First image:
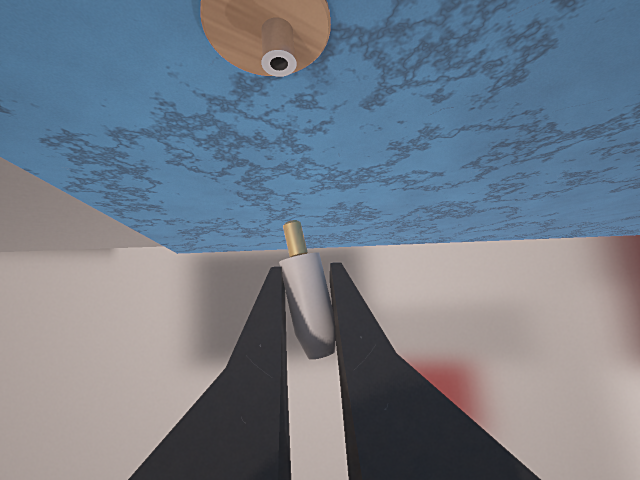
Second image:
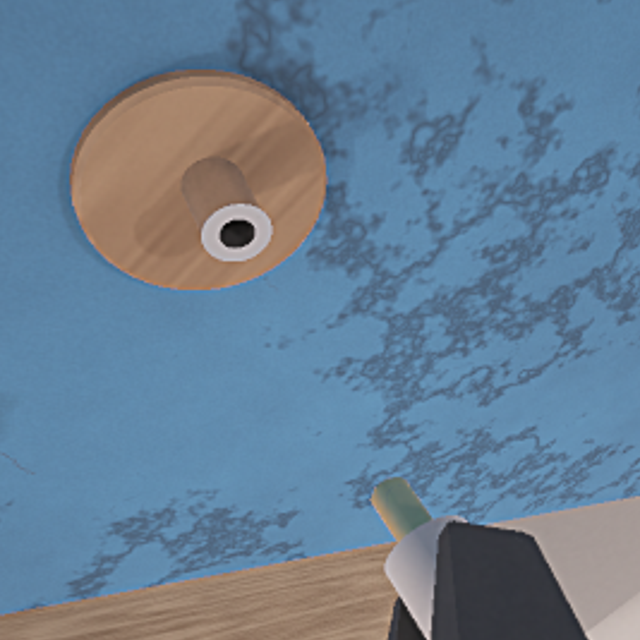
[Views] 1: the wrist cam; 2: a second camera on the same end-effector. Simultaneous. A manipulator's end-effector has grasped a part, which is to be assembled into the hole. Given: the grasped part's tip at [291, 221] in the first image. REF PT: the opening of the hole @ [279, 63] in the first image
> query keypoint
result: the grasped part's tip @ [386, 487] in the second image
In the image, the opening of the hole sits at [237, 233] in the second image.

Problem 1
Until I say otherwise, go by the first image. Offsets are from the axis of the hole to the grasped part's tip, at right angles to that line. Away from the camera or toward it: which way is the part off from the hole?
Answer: away
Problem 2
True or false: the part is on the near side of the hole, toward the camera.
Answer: False
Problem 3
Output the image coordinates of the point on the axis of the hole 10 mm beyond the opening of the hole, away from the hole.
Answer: [280, 91]
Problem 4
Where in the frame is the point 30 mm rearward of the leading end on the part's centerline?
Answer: [314, 322]
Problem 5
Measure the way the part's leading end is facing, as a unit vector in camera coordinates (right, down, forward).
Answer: [-0.23, -0.96, 0.14]
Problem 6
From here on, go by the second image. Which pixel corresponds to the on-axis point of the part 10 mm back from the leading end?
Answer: [423, 542]
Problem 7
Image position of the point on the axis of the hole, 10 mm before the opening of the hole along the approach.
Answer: [259, 277]
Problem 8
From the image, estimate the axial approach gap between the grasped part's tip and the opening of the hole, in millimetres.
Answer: 51.7 mm
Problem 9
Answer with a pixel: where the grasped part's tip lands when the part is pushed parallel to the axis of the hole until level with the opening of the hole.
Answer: [254, 229]
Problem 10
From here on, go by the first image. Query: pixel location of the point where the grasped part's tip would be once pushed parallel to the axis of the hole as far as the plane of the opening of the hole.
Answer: [282, 69]
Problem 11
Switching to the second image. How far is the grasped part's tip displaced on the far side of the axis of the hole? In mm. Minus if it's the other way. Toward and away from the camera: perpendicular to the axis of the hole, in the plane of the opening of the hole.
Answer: 0.5
